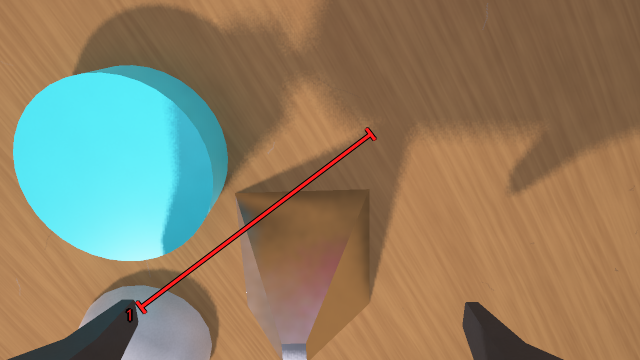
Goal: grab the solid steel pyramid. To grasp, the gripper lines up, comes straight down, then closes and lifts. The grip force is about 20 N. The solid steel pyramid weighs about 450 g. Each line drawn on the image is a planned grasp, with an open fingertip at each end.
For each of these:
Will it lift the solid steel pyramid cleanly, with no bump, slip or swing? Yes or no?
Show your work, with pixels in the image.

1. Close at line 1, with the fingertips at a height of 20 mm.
Open fingertips: [141, 307] and [370, 134]
Way in: clear.
The fingers overlap it by 4 mm from their tips.
They meet a corner or a slope.
That's too steep for friction to hold.
Answer: No
